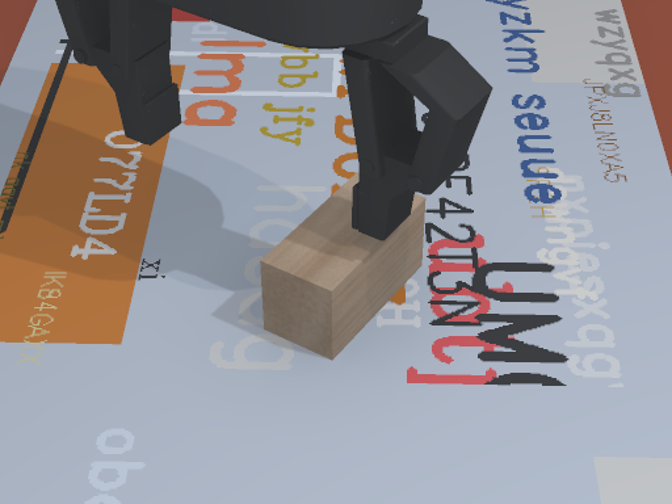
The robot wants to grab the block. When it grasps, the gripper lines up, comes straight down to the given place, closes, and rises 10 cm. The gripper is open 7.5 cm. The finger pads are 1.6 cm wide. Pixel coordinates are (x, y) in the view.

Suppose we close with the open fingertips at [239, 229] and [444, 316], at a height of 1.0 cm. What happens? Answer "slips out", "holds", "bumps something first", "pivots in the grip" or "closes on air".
holds
